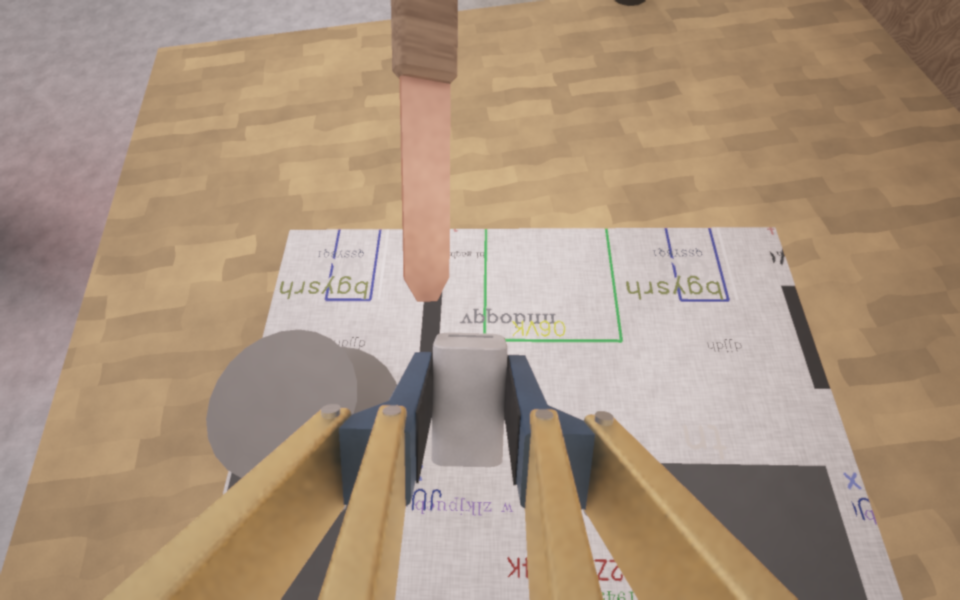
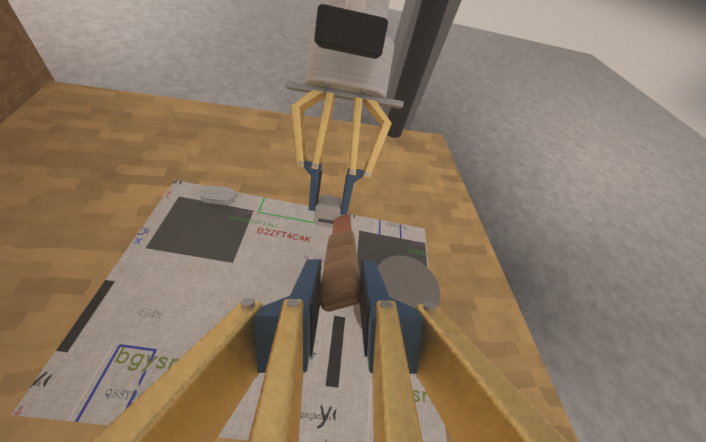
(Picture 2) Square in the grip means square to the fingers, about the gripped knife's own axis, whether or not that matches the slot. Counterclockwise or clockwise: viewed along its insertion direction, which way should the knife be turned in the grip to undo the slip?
It should be turned clockwise in the grip.
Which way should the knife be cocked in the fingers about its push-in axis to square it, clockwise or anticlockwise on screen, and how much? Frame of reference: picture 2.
clockwise, 18°
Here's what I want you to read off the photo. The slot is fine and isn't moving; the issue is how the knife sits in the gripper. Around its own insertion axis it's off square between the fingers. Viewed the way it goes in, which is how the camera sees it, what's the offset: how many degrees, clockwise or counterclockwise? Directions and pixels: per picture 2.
18 degrees counterclockwise
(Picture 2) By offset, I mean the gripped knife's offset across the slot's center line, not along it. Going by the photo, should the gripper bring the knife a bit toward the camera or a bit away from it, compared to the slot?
A bit away from the camera, 14 mm.
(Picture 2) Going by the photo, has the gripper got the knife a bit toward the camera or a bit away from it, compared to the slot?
A bit toward the camera, 14 mm.
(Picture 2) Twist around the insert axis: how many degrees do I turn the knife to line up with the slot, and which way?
25°, clockwise
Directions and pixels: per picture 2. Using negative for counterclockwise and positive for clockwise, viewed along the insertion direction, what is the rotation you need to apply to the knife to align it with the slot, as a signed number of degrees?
+25°
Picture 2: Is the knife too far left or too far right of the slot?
right
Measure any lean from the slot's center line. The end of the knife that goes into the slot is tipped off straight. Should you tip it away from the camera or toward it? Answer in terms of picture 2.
toward
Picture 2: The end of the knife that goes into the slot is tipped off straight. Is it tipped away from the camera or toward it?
away
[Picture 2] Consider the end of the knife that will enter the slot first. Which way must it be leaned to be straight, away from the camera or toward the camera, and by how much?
Toward the camera, 4°
